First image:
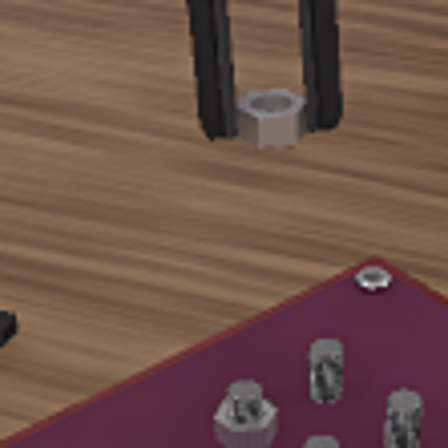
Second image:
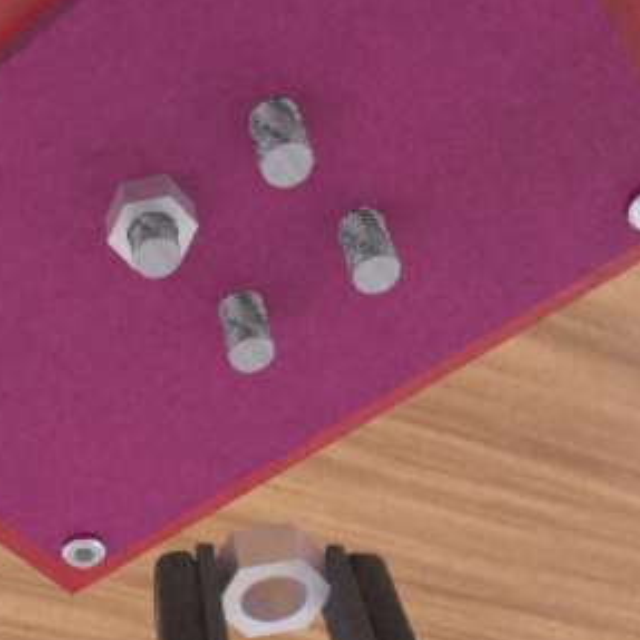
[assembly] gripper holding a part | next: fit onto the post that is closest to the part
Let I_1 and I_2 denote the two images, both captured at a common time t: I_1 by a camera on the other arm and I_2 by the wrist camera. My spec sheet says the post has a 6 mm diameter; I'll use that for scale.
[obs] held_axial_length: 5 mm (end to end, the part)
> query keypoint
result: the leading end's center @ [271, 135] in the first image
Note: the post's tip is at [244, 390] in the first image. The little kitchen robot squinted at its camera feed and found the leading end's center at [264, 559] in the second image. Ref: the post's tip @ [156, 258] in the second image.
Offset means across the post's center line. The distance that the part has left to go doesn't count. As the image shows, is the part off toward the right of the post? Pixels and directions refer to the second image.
Yes
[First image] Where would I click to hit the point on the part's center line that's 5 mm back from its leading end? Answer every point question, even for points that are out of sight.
[271, 103]
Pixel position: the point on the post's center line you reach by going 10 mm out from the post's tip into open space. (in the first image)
[243, 342]
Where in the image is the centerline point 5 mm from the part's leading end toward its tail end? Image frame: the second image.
[273, 598]
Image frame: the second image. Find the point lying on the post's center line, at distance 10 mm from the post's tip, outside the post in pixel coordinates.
[165, 311]
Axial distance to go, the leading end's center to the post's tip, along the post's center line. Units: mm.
48 mm
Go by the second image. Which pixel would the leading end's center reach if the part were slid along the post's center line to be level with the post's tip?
[202, 256]
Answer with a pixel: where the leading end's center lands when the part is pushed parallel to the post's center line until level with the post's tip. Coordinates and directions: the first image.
[276, 389]
